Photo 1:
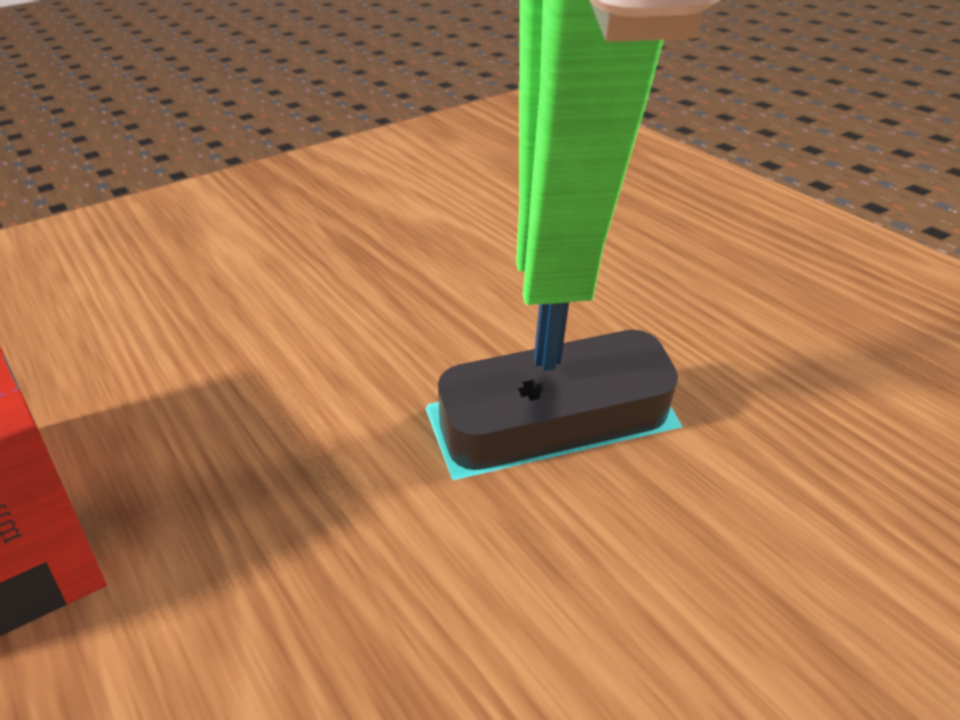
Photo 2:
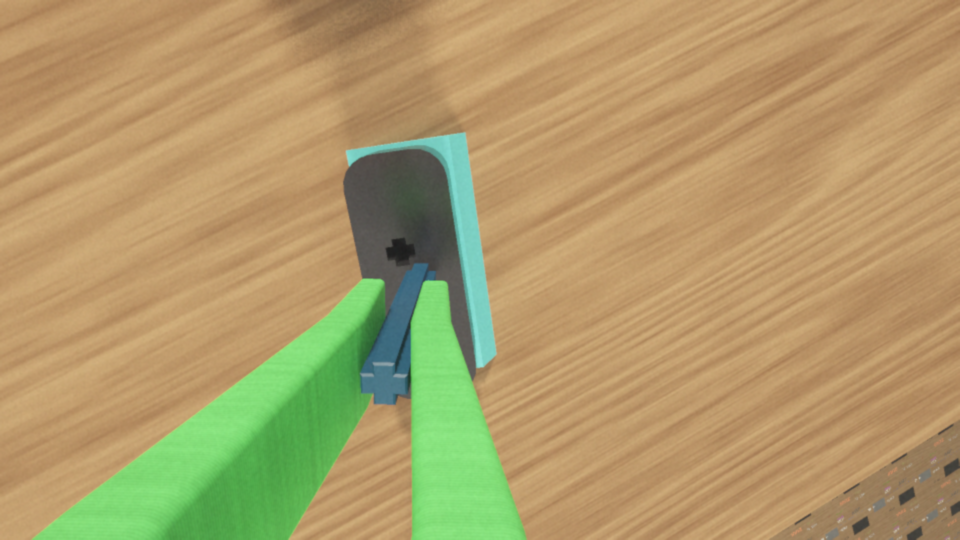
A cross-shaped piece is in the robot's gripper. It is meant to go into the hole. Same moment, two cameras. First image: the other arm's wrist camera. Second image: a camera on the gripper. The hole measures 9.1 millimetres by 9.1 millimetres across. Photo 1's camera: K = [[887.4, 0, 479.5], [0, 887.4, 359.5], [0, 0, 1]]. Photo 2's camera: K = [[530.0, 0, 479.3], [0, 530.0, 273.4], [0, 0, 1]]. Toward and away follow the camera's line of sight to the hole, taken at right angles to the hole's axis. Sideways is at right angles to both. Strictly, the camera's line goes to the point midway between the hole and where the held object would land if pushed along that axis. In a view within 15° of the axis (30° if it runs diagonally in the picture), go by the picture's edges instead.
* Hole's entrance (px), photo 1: (531, 390)
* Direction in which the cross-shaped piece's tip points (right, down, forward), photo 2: [0.00, -0.29, 0.96]
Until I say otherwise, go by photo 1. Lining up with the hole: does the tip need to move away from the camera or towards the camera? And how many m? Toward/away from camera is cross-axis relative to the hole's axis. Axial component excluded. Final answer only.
0.0083 m towards
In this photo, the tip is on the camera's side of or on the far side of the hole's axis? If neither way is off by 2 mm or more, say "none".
Far side
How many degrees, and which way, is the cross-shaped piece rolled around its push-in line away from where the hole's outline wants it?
9° clockwise.
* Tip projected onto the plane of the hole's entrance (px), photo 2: (423, 271)
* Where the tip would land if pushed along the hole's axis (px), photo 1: (545, 373)
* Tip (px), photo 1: (547, 361)
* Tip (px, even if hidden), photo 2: (421, 276)
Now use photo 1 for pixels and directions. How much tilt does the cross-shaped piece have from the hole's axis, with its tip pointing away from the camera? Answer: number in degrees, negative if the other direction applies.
1
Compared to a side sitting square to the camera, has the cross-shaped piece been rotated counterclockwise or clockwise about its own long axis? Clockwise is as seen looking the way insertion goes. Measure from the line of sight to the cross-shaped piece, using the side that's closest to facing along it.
Counterclockwise
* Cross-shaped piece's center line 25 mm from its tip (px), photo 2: (411, 305)
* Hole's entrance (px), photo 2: (400, 252)
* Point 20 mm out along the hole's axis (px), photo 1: (535, 350)
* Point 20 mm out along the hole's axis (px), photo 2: (392, 270)
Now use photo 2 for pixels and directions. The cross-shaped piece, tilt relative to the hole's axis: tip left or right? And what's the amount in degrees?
1° right
